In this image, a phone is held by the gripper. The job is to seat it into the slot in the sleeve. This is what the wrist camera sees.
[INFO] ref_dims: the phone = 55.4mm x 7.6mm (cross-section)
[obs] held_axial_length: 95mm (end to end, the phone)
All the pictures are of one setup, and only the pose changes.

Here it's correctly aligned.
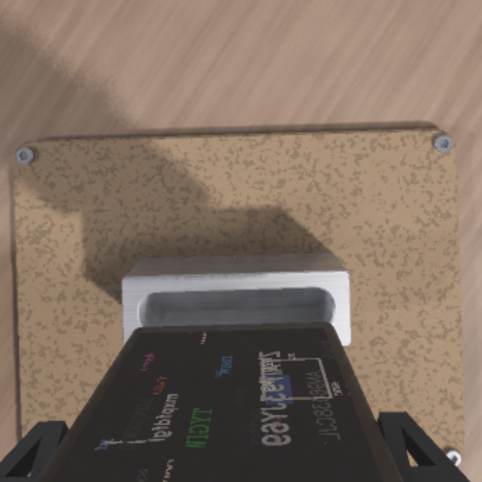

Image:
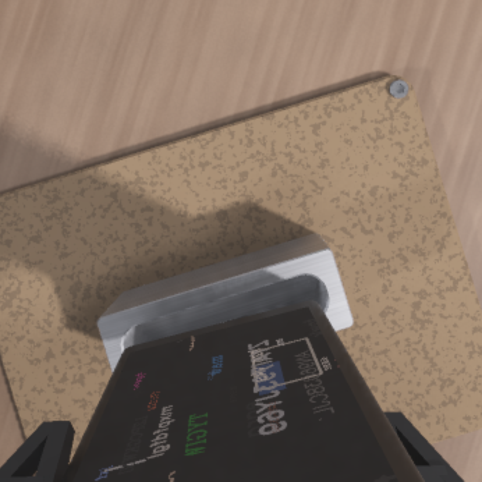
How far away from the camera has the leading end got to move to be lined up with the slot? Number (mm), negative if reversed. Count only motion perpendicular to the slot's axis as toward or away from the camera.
0
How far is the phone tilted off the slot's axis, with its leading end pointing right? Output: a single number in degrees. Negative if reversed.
-3
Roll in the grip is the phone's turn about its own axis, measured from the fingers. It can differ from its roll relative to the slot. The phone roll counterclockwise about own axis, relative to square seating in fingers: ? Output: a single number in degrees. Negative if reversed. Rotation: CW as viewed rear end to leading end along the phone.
12
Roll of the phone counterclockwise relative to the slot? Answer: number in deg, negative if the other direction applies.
-3
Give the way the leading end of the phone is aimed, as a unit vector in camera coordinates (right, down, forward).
[-0.05, -0.01, 1.00]

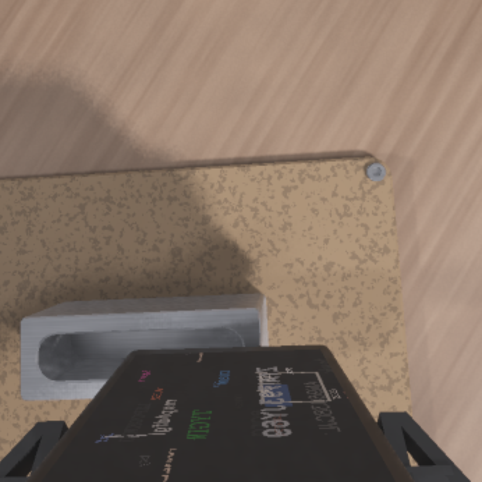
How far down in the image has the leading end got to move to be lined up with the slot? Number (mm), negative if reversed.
1
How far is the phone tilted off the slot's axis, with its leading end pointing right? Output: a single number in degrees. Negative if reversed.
-6
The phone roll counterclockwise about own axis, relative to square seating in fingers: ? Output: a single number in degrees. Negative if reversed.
0
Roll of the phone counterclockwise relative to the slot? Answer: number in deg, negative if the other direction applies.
-2
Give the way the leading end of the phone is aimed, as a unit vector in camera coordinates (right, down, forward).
[-0.02, 0.12, 0.99]

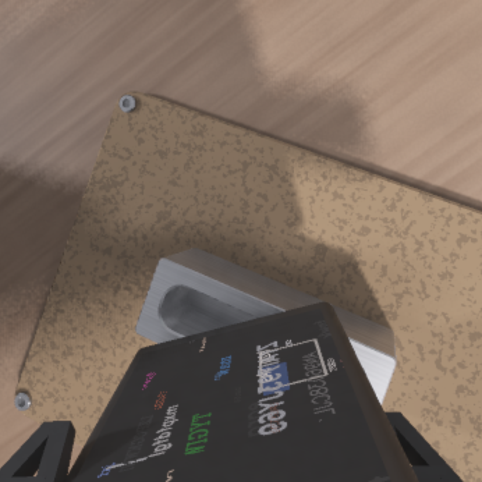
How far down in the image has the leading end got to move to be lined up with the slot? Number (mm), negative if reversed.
3
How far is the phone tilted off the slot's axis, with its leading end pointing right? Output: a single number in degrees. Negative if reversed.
-13
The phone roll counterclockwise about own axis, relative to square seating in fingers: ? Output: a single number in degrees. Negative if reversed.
13
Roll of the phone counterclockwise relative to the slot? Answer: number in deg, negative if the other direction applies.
34
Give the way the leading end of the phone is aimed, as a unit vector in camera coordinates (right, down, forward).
[0.00, 0.00, 1.00]

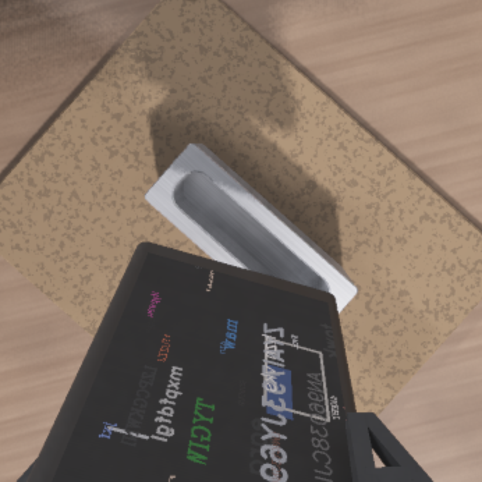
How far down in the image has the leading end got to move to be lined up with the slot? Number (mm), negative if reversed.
-4
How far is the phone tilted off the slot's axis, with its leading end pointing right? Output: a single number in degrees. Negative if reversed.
2
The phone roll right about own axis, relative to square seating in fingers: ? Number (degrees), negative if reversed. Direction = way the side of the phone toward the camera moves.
18
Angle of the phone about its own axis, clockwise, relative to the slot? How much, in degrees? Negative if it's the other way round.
-24
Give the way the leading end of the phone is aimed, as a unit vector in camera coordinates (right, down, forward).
[0.04, -0.33, 0.94]

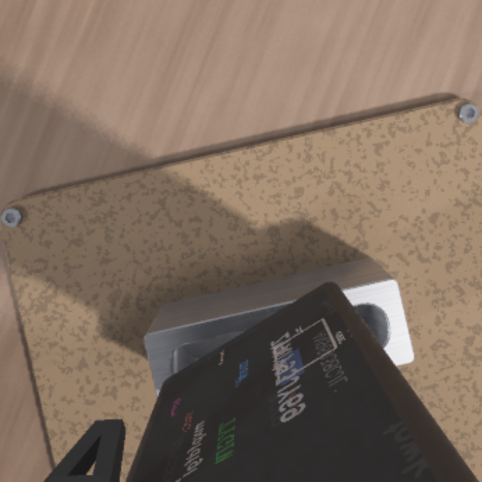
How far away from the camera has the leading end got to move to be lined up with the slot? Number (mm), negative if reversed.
3
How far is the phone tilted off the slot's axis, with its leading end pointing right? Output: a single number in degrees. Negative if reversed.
-1
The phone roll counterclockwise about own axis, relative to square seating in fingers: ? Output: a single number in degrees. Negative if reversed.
29
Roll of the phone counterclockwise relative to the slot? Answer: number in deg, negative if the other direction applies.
18
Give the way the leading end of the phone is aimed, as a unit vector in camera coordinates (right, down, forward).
[-0.01, 0.02, 1.00]

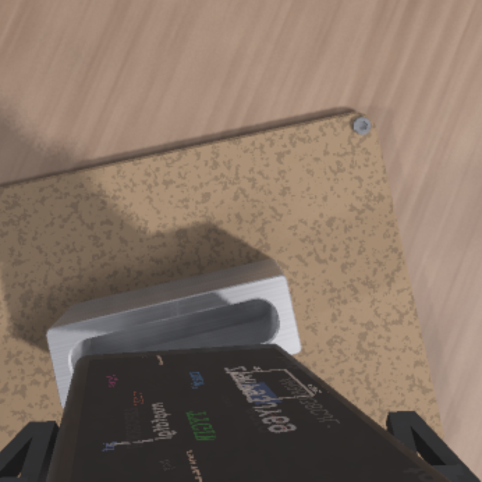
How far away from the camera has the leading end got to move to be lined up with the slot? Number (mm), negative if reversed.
-1
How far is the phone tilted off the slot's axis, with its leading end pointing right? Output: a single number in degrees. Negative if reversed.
-9
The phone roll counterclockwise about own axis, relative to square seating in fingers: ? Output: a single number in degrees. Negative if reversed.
-2
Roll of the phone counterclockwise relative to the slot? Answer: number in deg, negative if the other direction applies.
-13
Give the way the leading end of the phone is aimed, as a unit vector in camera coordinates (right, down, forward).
[-0.25, 0.12, 0.96]

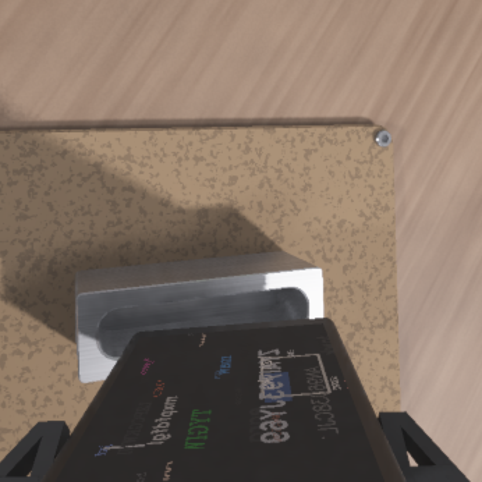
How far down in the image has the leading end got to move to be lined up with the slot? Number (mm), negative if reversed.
-2
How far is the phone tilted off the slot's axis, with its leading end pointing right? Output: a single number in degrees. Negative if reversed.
19
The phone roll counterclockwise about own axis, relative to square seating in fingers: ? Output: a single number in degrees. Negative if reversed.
3
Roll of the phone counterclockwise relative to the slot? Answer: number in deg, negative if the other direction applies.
3
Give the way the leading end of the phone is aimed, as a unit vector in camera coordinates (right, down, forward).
[0.00, 0.00, 1.00]
